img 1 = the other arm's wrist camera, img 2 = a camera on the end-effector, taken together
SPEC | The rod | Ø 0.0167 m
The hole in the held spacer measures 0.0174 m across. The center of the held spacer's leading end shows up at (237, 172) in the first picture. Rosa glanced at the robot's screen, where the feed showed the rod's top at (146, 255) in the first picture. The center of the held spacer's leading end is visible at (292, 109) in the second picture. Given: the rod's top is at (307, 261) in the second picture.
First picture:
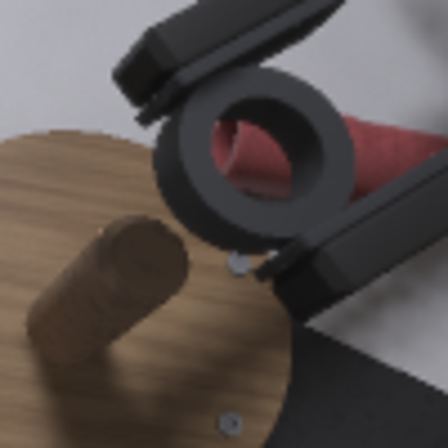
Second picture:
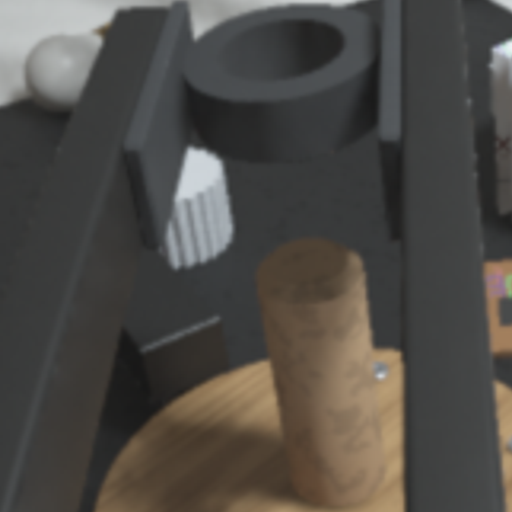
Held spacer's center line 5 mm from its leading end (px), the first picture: (253, 160)
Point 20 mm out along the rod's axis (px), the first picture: (191, 215)
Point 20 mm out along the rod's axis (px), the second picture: (293, 148)
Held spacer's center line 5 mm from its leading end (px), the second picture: (286, 77)
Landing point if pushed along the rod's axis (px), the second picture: (313, 281)
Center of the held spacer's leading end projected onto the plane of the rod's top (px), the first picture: (166, 235)
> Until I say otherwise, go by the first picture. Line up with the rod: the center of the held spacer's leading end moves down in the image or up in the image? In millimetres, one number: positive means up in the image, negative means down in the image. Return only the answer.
-3.8
